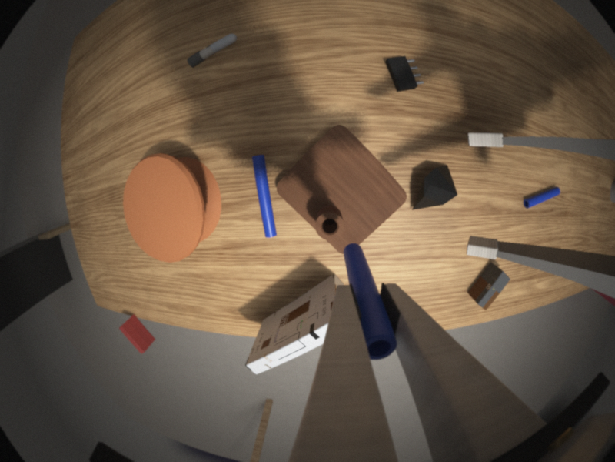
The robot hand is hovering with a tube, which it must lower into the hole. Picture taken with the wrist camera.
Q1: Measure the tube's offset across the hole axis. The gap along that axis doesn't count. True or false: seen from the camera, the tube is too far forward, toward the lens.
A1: False
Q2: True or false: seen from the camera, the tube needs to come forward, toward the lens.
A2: True
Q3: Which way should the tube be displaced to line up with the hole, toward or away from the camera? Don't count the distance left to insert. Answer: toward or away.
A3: toward
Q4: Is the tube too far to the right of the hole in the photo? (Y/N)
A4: Y
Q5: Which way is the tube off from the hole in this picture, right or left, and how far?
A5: Right, 13.1 mm
